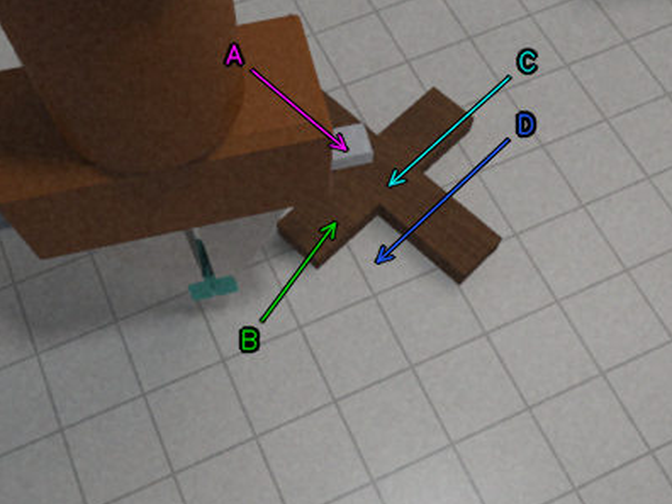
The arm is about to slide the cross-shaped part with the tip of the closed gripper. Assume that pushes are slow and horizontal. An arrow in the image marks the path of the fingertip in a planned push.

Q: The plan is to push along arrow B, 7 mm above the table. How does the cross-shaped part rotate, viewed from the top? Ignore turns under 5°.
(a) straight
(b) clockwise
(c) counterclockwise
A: a
